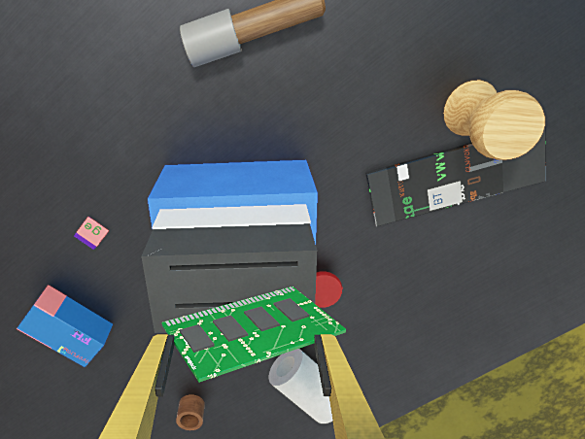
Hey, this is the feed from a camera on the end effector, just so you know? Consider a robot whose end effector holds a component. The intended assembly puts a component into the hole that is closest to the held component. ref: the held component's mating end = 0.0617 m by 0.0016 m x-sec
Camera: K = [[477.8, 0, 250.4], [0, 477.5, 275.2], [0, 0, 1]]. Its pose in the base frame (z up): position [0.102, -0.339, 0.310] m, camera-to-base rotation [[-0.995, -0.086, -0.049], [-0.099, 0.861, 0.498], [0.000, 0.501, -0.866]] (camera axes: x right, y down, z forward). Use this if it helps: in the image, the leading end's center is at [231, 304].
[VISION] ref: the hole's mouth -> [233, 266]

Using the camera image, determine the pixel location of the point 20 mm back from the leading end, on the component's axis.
[253, 327]

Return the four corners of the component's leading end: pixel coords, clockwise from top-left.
[164, 321], [290, 286], [290, 289], [164, 324]

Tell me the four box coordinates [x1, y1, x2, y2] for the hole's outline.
[169, 261, 297, 270]

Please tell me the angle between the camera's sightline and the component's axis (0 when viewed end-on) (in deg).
39

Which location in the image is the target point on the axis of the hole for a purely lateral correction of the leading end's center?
[231, 304]

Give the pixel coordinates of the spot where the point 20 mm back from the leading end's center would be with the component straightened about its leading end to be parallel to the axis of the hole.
[229, 332]

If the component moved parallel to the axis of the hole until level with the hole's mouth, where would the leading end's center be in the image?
[233, 266]

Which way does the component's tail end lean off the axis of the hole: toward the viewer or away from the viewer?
toward

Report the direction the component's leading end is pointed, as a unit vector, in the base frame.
[0.46, 0.08, -0.88]

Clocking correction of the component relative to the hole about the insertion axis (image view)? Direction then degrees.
CCW 2 deg

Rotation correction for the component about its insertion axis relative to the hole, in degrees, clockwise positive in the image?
-2

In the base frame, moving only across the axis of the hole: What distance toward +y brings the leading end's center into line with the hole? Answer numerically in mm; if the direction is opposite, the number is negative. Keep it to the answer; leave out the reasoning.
0

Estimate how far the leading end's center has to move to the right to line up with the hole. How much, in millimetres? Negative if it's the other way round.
0
